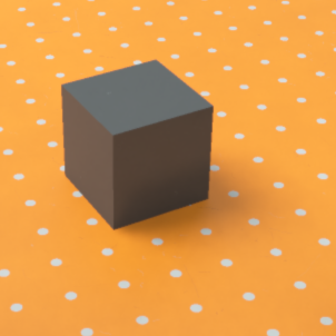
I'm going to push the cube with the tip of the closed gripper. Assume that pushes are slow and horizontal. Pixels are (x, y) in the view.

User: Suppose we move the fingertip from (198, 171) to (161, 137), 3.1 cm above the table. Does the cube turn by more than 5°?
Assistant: Yes.
